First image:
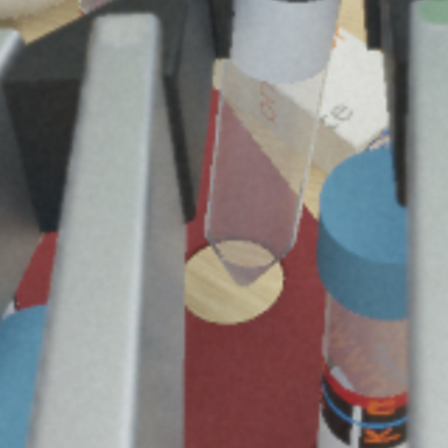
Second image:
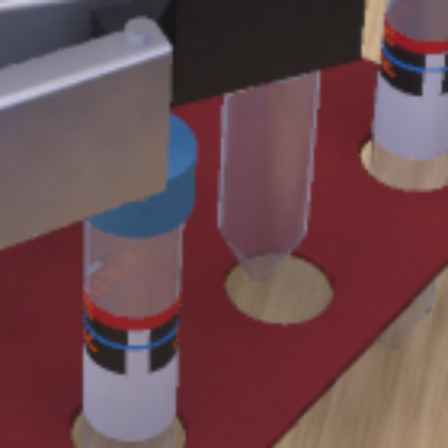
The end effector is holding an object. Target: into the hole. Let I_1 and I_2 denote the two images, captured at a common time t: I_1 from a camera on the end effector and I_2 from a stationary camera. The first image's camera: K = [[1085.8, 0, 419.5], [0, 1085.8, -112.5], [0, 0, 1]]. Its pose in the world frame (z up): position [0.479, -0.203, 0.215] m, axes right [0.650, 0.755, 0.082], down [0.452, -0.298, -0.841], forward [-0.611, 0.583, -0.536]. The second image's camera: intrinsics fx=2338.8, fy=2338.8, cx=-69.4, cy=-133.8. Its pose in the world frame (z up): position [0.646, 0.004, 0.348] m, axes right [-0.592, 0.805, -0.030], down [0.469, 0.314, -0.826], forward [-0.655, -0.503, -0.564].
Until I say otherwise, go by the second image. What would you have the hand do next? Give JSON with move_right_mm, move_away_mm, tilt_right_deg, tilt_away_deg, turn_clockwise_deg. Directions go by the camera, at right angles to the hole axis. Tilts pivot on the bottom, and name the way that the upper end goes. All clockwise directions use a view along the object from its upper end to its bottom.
{"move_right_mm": 3.7, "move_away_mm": 5.0, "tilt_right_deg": 0, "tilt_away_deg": 6, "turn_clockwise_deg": 0}
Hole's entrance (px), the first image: (231, 275)
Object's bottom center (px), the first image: (244, 277)
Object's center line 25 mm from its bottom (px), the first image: (258, 185)
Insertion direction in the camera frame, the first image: [-0.08, 0.84, 0.54]
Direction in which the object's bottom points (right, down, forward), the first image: [-0.18, 0.81, 0.56]
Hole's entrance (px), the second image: (279, 283)
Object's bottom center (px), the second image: (258, 273)
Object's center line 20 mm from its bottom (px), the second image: (263, 198)
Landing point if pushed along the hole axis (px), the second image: (256, 300)
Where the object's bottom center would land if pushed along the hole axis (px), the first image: (244, 301)
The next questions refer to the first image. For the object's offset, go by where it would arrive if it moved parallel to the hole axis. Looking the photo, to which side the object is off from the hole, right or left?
Right
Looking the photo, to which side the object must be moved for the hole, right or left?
Left
